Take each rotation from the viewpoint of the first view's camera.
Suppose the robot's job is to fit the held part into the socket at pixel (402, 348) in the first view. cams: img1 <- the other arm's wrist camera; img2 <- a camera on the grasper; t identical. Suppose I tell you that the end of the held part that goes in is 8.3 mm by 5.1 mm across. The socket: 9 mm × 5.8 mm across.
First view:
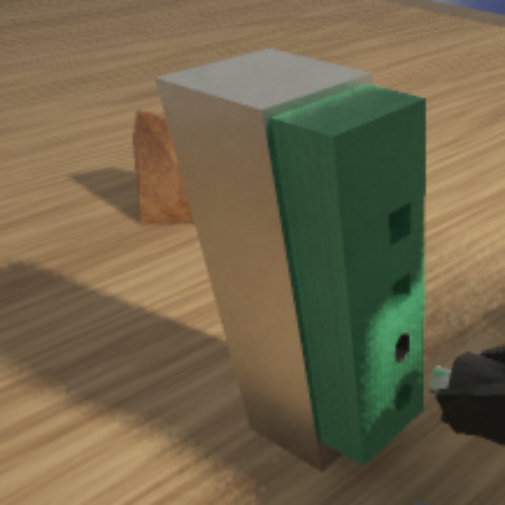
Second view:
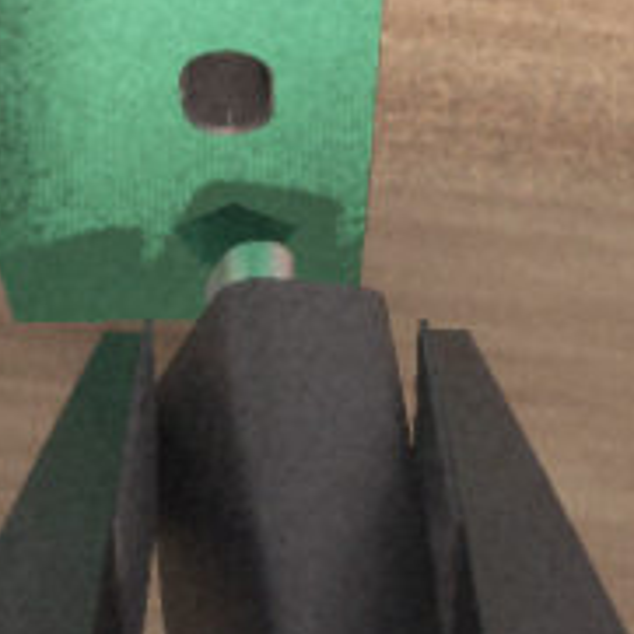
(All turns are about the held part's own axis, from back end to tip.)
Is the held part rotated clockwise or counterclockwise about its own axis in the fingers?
Clockwise

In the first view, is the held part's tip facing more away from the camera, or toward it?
Away
